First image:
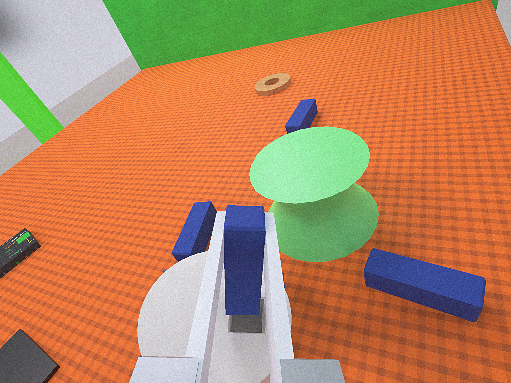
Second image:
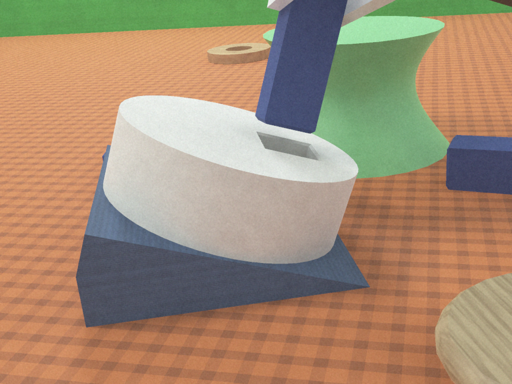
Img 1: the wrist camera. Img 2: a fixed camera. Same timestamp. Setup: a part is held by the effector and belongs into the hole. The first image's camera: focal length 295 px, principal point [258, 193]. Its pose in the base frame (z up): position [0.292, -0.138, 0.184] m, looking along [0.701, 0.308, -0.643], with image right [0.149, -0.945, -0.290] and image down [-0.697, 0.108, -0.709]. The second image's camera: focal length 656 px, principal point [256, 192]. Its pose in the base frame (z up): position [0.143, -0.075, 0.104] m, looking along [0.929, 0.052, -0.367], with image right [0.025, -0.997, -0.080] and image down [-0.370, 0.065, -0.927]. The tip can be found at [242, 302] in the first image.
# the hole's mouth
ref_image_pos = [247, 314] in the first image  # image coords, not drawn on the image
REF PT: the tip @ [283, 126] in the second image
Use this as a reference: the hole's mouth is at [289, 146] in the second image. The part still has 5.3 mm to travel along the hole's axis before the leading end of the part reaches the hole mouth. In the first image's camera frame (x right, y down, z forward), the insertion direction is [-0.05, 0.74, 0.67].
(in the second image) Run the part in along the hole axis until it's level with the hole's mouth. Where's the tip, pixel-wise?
[279, 140]
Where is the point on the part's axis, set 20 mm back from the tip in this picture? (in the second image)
[297, 69]
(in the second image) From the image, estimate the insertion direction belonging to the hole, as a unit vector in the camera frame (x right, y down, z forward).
[-0.26, 0.91, 0.31]
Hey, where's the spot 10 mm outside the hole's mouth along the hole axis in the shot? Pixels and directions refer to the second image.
[297, 118]
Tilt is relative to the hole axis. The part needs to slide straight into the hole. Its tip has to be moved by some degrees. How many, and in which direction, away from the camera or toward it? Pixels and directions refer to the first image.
10 degrees, away from the camera.
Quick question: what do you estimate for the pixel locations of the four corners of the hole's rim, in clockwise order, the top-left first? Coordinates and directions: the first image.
[231, 297], [264, 298], [265, 332], [229, 331]
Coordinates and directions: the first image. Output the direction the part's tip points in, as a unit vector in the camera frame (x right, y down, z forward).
[-0.04, 0.84, 0.53]
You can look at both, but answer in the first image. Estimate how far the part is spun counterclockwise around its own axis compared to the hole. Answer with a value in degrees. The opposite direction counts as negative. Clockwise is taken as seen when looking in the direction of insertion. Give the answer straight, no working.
0
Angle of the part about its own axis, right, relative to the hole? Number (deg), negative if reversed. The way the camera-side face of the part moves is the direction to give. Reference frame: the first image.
0
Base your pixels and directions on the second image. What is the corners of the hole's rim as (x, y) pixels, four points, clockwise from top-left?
[258, 132], [309, 144], [321, 160], [266, 148]
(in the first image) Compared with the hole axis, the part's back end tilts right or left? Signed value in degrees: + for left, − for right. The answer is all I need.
1
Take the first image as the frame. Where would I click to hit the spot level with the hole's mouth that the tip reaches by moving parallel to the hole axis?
[242, 306]
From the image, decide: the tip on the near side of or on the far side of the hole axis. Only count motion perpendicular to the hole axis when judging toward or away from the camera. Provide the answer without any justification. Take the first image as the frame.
far side
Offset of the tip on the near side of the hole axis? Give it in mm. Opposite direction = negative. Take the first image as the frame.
-4
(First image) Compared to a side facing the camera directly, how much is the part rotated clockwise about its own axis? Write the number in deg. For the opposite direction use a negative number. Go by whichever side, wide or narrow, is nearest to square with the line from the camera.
0
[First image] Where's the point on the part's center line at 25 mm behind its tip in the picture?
[243, 269]
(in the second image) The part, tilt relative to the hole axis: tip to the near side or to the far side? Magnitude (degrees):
9 degrees to the near side
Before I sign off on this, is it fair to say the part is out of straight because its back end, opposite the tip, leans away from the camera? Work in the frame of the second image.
Yes
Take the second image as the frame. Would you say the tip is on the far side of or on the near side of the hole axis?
far side
